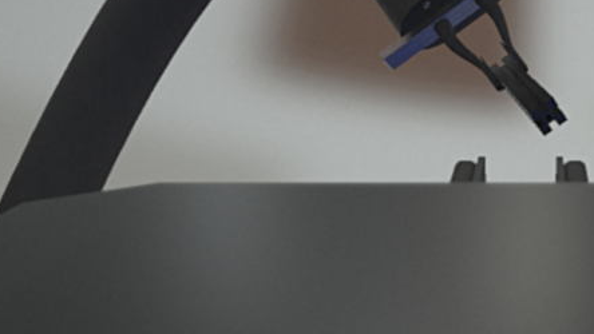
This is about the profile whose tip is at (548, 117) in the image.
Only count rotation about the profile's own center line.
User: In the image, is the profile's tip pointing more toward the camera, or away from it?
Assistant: toward
